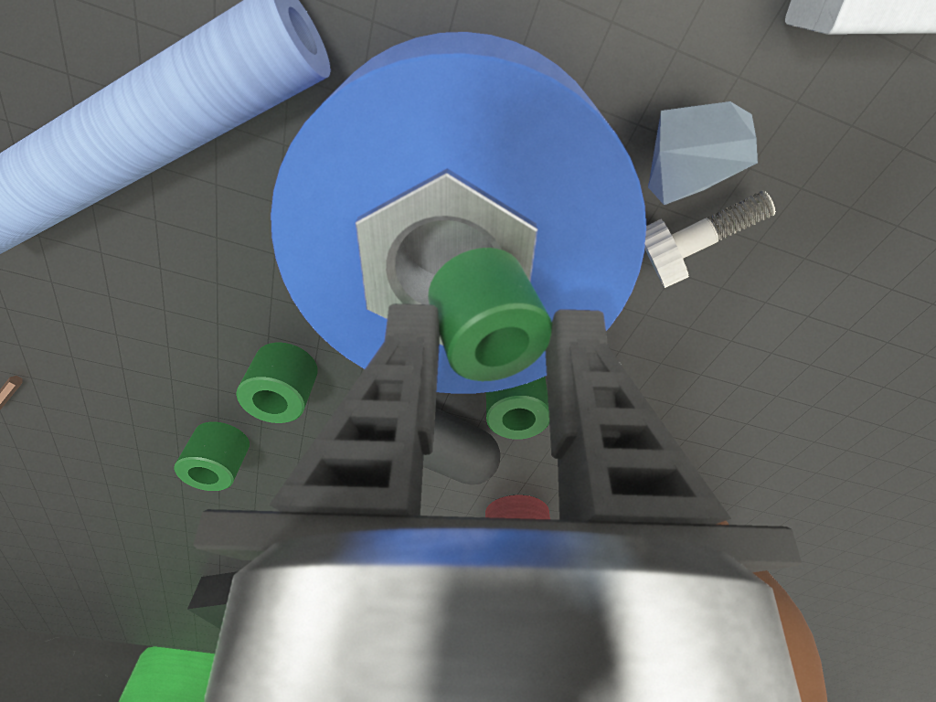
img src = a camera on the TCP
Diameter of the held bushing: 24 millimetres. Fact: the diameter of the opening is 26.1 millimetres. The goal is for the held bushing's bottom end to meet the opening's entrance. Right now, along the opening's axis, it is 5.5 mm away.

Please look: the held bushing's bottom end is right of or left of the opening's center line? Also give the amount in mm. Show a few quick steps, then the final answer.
Leading end at (476, 289), opening at (446, 272)
Gap along the axis ≈ 5.5 mm
Pushed straight in, it lands at (476, 277)
Its miss has a component of 30.4 px right
Scale that way ≈ 3.99 px/mm
Offset = 30.4 / 3.99 = 7.6 mm
Final answer: 7.6 mm right

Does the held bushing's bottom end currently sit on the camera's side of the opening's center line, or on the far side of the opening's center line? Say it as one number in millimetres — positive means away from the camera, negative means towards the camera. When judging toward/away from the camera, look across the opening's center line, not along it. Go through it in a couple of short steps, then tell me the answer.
Leading end at (476, 289), opening at (446, 272)
Gap along the axis ≈ 5.5 mm
Pushed straight in, it lands at (476, 277)
Its miss has a component of 2.9 px away from the camera
Scale that way ≈ 3.45 px/mm
Offset = 2.9 / 3.45 = 0.8 mm
Final answer: 0.8

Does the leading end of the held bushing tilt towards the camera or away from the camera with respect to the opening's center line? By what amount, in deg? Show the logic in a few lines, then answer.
Leading end at (476, 289)
10 mm back along its center line: (488, 317)
If it were straight, that would be at (476, 313)
The difference has a component of 4.5 px away from the camera
At about 3.57 px/mm, that's 4.5 / 3.57 = 1.3 mm
Its back end leans asin(1.3 / 10) = 7° that way, so its leading end points towards the camera
Final answer: 7° towards

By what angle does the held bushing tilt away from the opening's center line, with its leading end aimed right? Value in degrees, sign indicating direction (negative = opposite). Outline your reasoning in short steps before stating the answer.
Leading end at (476, 289)
10 mm back along its center line: (488, 317)
If it were straight, that would be at (476, 313)
The difference has a component of 12.8 px right
At about 4.38 px/mm, that's 12.8 / 4.38 = 2.9 mm
Its back end leans asin(2.9 / 10) = 17° that way, so its leading end points left
Final answer: -17
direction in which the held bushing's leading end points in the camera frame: [-0.27, -0.72, 0.64]
